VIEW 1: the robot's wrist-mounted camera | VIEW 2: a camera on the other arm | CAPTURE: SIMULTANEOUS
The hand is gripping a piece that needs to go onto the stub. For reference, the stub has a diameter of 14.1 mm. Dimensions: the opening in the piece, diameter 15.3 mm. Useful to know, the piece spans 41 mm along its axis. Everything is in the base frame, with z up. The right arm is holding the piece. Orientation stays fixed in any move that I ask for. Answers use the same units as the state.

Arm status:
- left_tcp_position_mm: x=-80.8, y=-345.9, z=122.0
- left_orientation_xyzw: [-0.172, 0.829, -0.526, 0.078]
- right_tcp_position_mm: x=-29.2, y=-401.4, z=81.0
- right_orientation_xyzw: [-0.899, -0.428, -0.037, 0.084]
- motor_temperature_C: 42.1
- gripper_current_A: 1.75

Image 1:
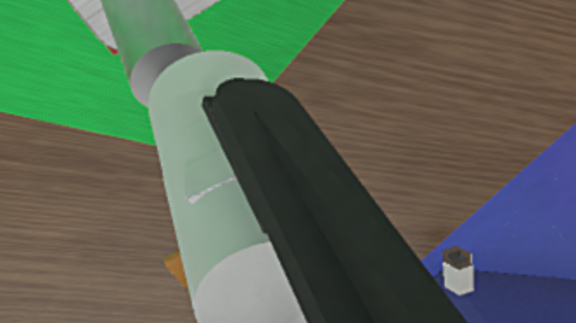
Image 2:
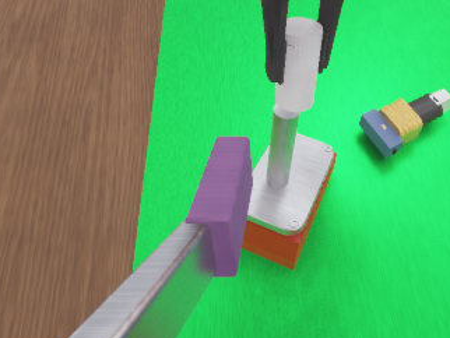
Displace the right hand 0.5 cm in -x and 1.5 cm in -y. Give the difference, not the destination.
x=-5.0, y=-15.0, z=0.0
